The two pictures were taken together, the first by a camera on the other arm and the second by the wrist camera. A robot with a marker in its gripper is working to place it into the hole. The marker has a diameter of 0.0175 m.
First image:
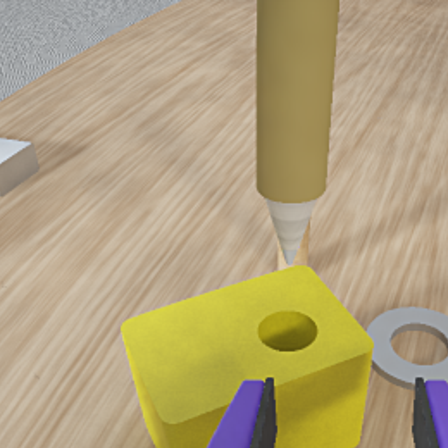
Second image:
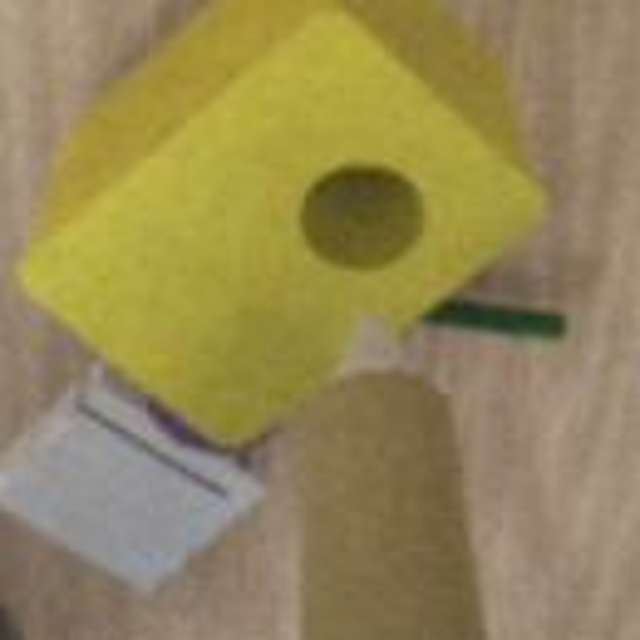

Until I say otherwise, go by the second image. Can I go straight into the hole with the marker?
Yes. It's lined up and straight, so slide it straight in.
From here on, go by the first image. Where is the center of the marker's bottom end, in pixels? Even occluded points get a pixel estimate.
(289, 263)
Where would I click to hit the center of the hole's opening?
(287, 330)
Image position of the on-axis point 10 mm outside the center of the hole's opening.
(287, 305)
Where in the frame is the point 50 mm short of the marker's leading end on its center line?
(294, 92)
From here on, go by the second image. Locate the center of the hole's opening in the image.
(362, 218)
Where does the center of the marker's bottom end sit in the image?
(370, 313)
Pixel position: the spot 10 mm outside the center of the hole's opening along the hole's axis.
(364, 253)
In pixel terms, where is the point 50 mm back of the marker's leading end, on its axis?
(389, 573)
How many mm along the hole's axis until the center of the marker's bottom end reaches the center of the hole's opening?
25 mm
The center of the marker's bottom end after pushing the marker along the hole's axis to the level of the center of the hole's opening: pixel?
(364, 218)
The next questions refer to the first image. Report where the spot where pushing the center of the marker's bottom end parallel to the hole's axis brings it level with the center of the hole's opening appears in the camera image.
(288, 330)
